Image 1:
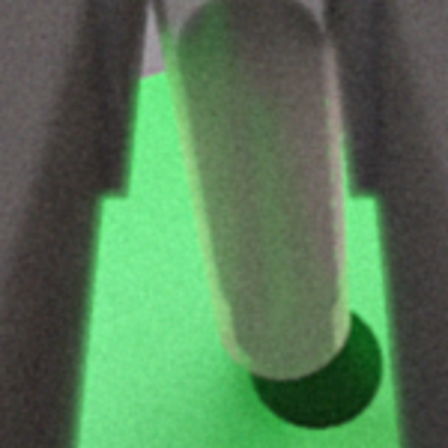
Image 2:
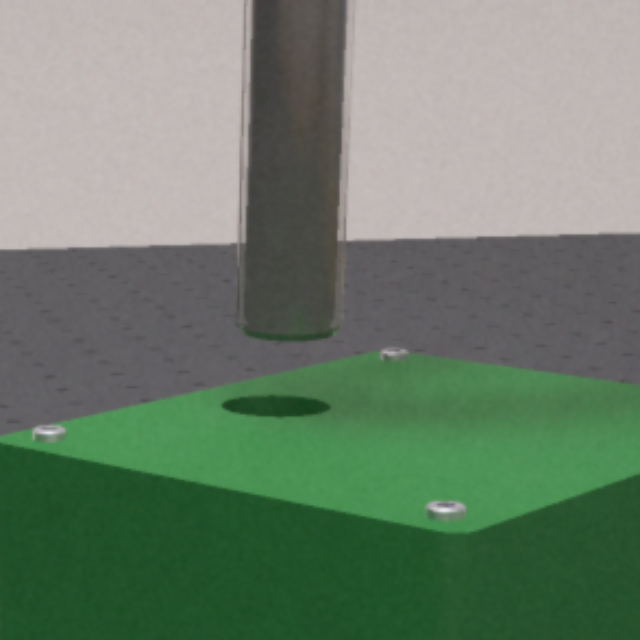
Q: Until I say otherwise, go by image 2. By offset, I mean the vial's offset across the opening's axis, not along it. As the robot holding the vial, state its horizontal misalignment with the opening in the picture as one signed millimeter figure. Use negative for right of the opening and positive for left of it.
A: -1.3 mm

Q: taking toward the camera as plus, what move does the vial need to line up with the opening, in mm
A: -3.2 mm

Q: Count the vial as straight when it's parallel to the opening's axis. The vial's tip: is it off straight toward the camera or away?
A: Away, by 3°.

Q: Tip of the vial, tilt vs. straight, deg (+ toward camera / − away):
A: -3°

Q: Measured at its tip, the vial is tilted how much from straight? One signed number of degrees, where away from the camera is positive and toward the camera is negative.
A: +3°
